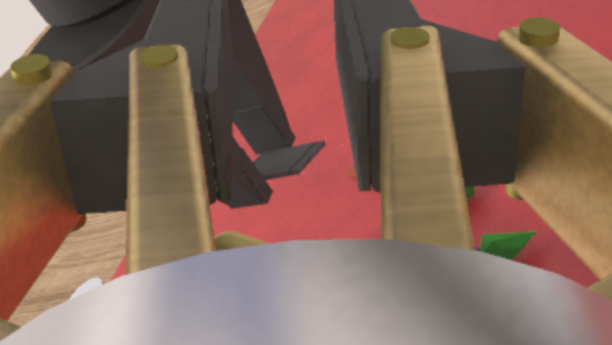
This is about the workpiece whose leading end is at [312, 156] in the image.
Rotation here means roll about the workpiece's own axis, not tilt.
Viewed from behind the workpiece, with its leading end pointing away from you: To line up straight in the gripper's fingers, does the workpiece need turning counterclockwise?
no
